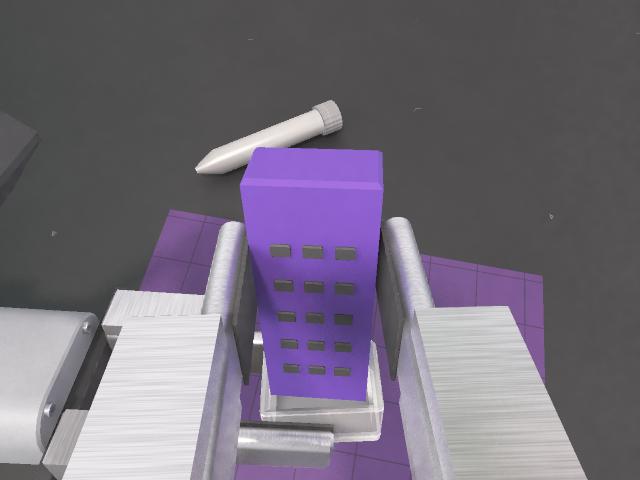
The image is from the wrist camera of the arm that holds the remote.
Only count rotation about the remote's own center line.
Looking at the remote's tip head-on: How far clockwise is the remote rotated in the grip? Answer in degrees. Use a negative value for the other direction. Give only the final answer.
-6
